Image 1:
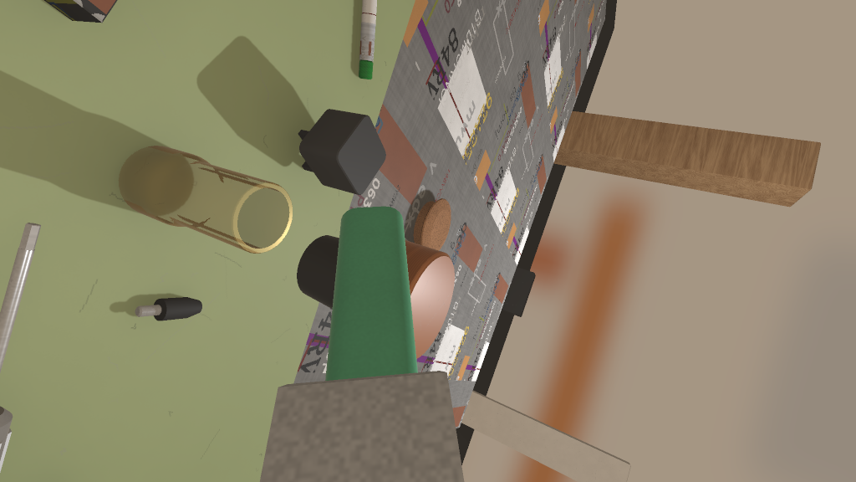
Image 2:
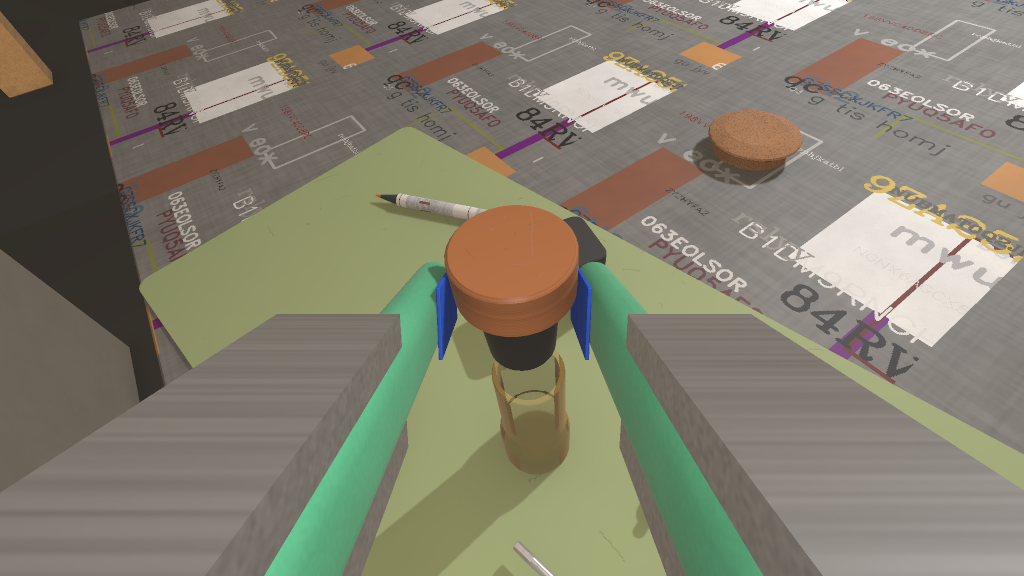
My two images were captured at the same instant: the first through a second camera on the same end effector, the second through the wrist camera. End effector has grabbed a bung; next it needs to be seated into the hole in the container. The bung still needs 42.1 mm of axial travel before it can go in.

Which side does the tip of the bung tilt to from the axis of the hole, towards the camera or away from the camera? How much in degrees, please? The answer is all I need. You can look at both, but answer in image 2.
0.0°

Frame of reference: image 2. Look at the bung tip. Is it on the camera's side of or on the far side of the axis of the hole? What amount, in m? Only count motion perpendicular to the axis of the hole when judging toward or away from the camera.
camera's side, 0.0123 m

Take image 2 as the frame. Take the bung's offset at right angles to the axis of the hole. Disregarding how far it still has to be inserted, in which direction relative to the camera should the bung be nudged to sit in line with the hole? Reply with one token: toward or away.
away
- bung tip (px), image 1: [320, 265]
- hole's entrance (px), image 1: [265, 218]
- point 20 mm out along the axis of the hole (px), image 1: [299, 230]
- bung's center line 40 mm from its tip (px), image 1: [416, 302]
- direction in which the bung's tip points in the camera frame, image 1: [-0.87, -0.26, 0.42]
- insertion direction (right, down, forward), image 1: [-0.87, -0.26, 0.42]
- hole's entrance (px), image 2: [528, 371]
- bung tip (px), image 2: [522, 341]
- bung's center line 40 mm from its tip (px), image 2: [512, 260]
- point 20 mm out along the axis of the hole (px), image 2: [525, 345]
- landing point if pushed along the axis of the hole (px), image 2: [529, 398]
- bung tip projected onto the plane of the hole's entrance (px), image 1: [241, 235]

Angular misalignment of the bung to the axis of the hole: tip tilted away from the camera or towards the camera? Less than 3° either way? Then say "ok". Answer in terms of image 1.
ok

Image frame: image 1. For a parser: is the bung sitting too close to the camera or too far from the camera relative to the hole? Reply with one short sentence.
It is too close to the camera.

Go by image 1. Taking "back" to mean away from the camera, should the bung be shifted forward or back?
back
